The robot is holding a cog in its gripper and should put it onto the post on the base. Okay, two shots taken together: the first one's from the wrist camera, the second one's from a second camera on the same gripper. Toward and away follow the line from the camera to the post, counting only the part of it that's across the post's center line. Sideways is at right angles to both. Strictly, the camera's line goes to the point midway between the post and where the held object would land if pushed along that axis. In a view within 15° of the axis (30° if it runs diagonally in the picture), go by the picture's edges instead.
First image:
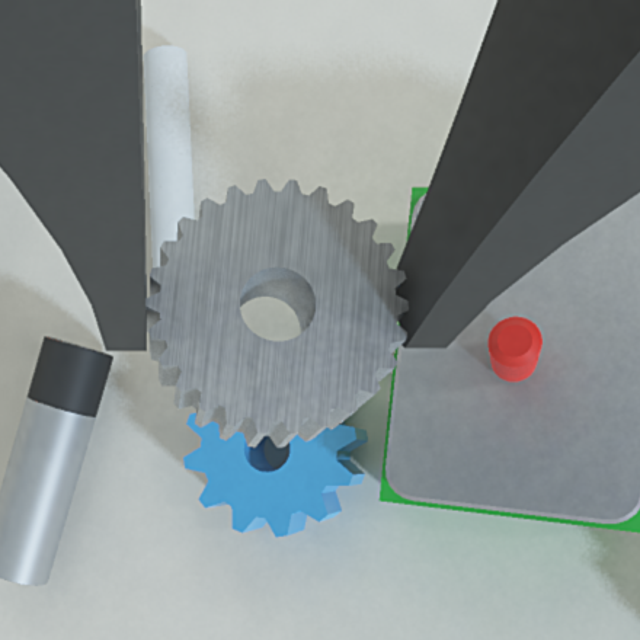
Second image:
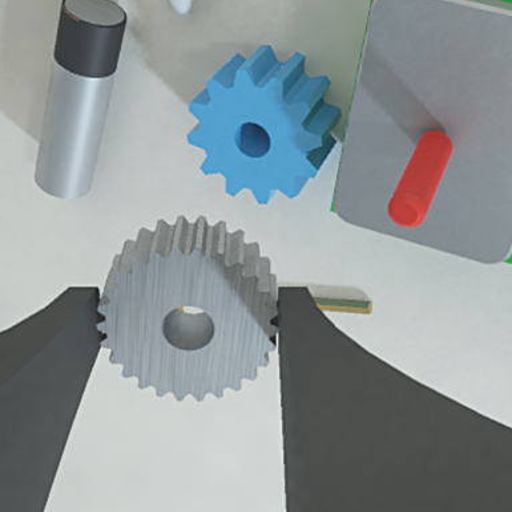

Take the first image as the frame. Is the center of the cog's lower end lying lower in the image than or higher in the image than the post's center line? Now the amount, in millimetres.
1.9 mm lower
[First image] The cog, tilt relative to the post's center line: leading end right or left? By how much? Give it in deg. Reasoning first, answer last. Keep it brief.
Leading end at (265, 330)
10 mm back along its center line: (274, 312)
If it were straight, that would be at (248, 321)
The difference has a component of 24.0 px right
At about 7.03 px/mm, that's 24.0 / 7.03 = 3.4 mm
Its back end leans asin(3.4 / 10) = 20° that way, so its leading end points left
Answer: 20° left
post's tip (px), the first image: (514, 340)
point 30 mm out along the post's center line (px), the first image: (516, 317)
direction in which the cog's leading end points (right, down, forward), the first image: [0.01, 0.14, 0.99]
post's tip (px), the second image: (405, 214)
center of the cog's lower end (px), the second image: (192, 292)
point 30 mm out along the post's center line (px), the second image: (373, 284)
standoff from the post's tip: 43.4 mm
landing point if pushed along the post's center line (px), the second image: (263, 194)
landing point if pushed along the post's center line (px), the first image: (319, 358)
